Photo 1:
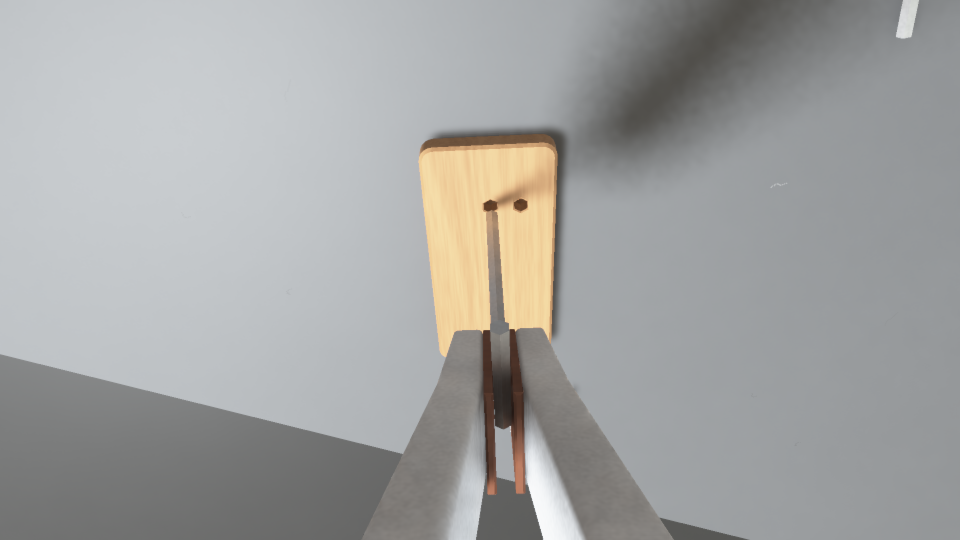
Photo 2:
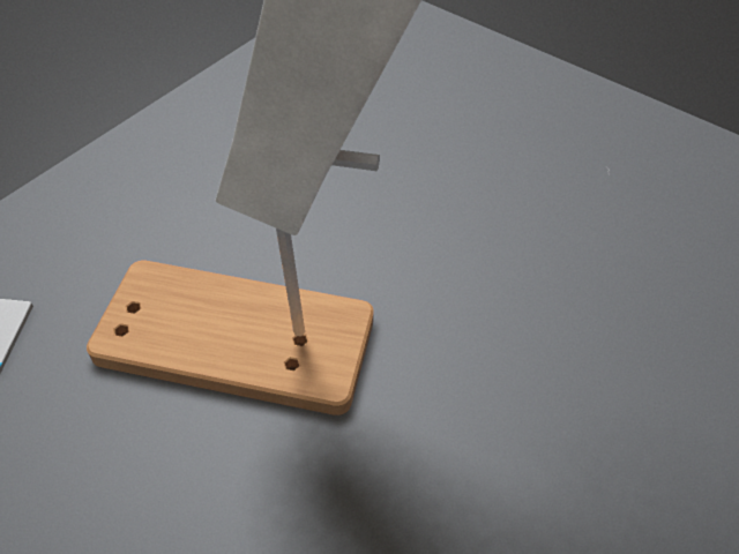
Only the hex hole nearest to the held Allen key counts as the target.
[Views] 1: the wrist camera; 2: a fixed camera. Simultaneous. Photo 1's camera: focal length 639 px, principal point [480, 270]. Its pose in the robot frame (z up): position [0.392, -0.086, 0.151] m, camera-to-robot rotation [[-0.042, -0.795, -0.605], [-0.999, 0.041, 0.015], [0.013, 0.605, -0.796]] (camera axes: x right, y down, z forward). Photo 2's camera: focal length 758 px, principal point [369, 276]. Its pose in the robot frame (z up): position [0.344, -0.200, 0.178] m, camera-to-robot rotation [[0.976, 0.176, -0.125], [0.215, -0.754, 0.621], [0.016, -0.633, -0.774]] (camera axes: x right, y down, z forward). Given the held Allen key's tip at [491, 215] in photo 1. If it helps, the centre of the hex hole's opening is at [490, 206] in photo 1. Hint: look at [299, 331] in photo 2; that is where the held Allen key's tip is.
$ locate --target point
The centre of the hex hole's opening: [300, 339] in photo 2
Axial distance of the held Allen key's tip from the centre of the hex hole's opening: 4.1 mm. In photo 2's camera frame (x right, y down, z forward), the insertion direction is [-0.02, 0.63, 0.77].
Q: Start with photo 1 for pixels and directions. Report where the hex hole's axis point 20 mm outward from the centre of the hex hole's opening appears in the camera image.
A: [492, 250]
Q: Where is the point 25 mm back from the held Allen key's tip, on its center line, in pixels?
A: [495, 276]
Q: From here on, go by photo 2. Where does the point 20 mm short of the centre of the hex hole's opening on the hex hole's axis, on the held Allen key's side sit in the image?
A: [296, 295]
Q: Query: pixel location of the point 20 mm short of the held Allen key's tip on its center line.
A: [291, 285]
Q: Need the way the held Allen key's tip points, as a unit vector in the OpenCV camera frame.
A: [0.02, 0.64, 0.77]
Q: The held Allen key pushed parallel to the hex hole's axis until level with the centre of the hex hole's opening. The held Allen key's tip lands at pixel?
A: [300, 340]
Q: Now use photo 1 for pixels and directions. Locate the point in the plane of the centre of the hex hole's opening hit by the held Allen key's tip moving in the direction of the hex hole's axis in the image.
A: [491, 206]
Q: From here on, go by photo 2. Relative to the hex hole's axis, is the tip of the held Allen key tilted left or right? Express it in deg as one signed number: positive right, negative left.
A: +2
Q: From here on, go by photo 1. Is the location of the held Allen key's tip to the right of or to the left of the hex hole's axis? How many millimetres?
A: 0 mm
